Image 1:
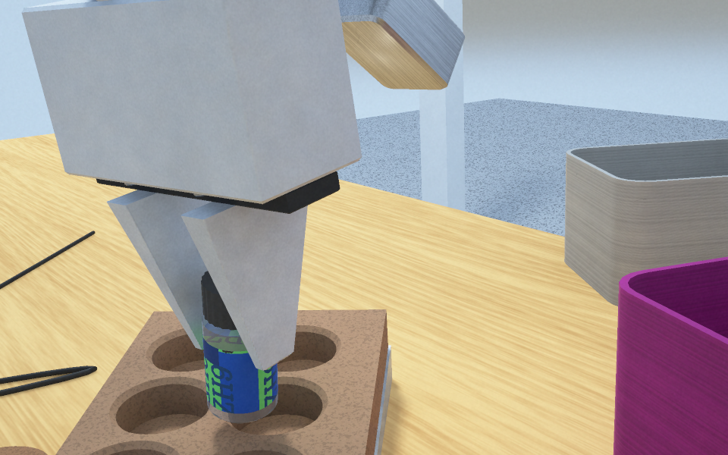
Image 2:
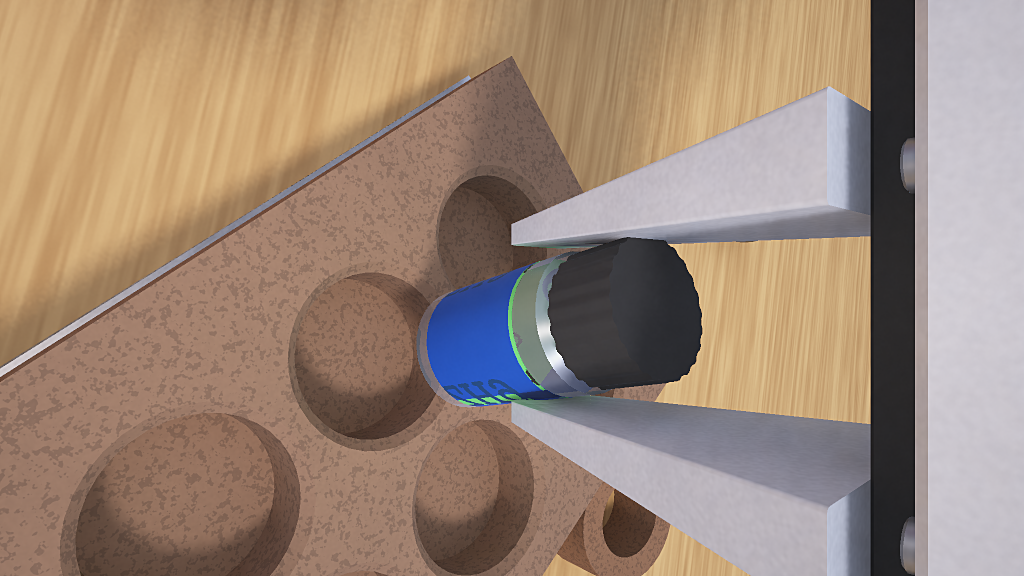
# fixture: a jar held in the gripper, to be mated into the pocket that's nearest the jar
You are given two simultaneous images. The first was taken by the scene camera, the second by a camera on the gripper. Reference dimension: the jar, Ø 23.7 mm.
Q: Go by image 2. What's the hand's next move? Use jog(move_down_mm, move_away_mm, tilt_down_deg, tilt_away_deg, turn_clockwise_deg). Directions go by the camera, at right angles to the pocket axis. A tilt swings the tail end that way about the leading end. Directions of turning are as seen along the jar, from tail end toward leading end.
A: jog(0.9, -14.2, 7, -1, 0)
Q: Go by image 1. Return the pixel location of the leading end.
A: [242, 404]
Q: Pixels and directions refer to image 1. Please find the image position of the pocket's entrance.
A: [275, 404]
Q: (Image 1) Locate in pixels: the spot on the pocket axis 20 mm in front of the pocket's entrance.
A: [269, 354]
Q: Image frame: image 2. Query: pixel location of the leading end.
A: [460, 349]
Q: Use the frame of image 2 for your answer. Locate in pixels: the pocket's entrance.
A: [381, 354]
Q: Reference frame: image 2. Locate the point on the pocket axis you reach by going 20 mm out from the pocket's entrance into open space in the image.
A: [437, 354]
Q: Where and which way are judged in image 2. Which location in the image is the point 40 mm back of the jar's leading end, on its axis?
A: [610, 316]
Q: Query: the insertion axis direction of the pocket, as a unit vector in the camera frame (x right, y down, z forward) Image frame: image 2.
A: [-0.65, 0.09, 0.75]
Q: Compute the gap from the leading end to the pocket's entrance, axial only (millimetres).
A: 7.2 mm
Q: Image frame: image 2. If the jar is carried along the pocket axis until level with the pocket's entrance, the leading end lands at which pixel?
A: [440, 349]
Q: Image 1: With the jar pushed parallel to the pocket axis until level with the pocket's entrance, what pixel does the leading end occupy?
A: [245, 422]
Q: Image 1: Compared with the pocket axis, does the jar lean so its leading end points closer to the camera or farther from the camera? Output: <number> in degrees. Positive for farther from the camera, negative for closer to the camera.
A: 6
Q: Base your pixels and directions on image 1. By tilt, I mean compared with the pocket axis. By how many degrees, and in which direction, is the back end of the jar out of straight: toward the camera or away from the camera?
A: 6°, toward the camera
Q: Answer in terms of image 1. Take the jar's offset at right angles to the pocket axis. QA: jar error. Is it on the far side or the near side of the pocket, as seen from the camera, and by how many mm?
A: Near side, 9.0 mm
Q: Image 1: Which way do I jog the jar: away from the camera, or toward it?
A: away
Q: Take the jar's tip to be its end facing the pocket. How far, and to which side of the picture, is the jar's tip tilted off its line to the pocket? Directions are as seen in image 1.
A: 4° to the left
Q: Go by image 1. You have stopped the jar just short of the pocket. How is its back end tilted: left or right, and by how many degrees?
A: Right, 4°
